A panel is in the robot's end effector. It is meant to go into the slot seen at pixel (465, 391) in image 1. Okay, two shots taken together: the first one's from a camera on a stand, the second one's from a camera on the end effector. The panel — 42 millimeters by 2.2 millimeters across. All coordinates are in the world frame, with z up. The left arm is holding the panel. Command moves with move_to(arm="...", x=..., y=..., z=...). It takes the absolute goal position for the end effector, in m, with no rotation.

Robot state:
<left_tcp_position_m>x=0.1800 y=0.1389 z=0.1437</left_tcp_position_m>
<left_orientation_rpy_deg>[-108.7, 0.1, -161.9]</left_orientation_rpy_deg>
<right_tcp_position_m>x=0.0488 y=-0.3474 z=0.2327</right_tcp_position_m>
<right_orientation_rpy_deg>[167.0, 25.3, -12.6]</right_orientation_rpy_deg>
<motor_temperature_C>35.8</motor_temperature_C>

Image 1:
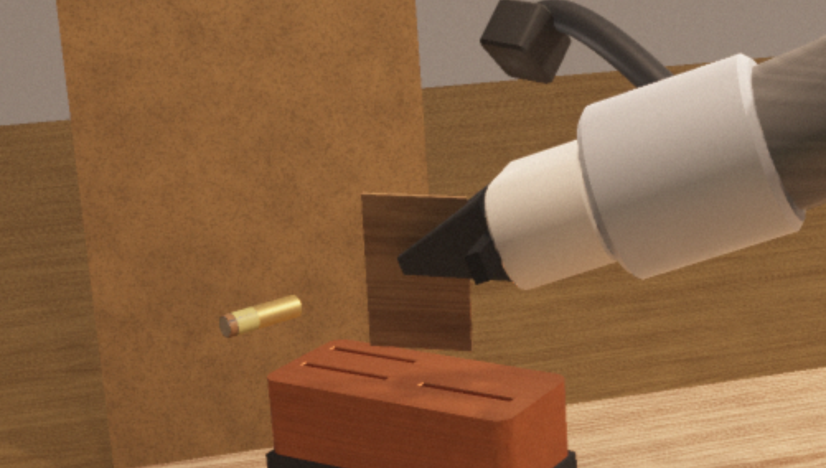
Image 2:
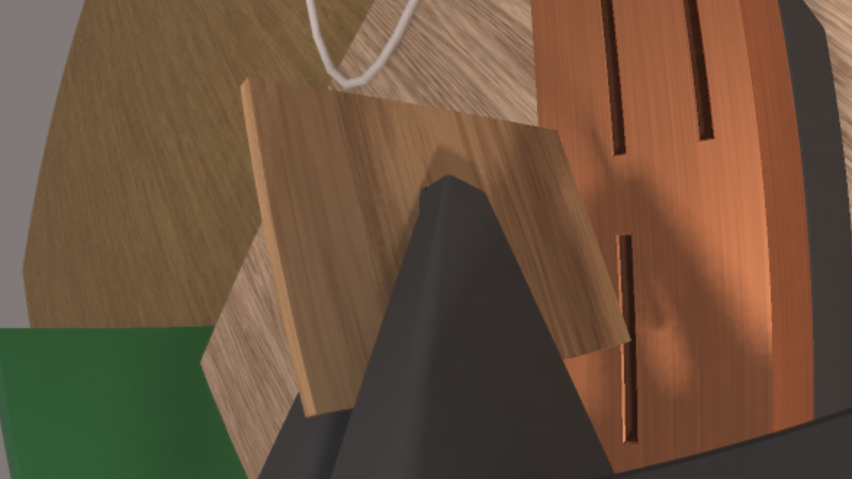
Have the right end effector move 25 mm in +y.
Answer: move_to(arm="right", x=0.0488, y=-0.3224, z=0.2327)
